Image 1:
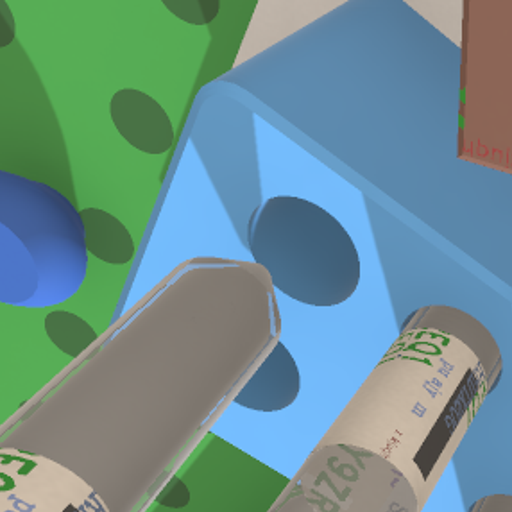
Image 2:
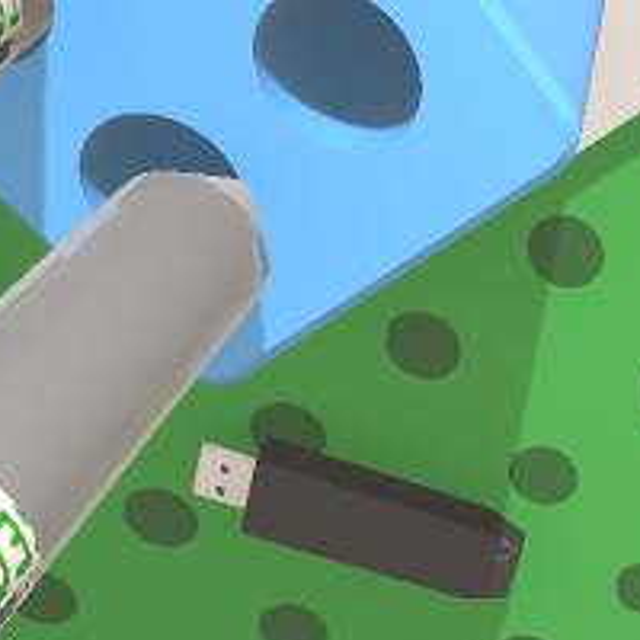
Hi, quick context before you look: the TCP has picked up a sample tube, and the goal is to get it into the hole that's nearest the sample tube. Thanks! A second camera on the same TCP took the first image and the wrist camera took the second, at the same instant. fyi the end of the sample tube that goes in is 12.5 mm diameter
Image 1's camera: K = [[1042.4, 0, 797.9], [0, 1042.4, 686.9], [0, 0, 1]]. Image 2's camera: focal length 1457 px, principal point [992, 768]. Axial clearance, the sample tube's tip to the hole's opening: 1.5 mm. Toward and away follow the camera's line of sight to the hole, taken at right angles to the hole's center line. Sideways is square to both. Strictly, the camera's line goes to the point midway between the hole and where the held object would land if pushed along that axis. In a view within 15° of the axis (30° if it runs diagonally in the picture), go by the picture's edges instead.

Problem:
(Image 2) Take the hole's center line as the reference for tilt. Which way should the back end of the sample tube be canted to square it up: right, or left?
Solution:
It should be canted right.
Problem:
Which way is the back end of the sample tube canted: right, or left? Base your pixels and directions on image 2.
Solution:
It's canted left.
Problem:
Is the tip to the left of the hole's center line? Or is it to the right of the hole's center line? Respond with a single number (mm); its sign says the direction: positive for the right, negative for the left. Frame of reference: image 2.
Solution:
+6.5
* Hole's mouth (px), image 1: [304, 253]
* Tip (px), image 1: [257, 275]
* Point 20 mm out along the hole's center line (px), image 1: [231, 324]
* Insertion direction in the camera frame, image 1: [0.06, -0.69, 0.72]
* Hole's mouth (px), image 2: [164, 192]
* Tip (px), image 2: [237, 196]
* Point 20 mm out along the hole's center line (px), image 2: [96, 285]
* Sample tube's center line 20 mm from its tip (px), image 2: [149, 290]
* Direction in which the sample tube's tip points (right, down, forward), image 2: [-0.04, -0.67, 0.74]
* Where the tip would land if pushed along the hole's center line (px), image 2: [241, 189]
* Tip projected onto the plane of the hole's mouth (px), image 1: [263, 270]
